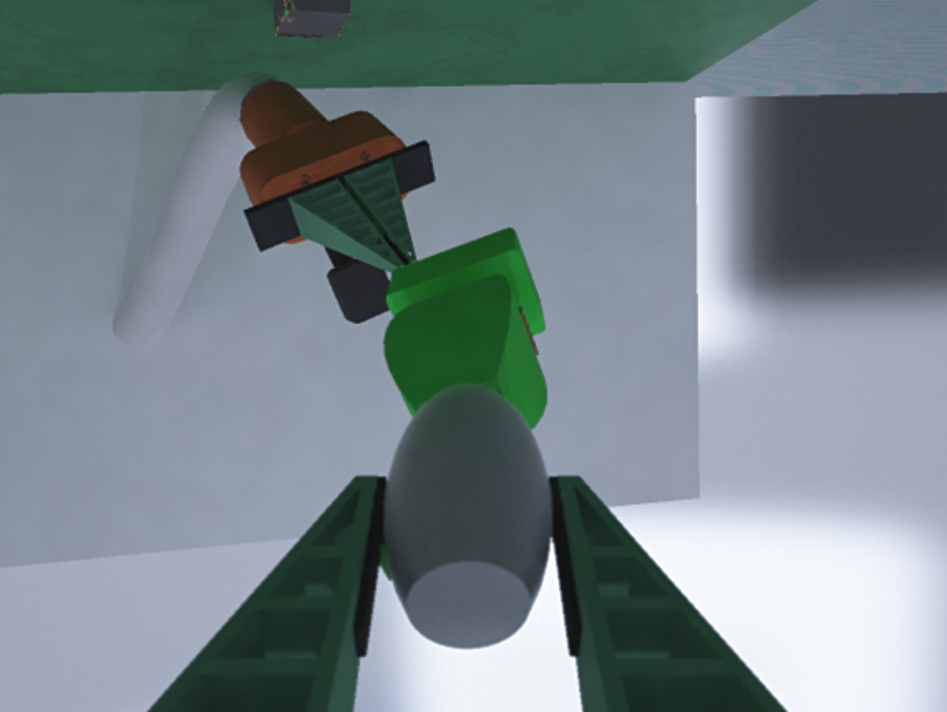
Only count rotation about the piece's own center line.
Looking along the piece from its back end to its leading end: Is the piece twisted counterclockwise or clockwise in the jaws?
counterclockwise

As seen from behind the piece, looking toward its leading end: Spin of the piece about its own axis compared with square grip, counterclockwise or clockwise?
counterclockwise
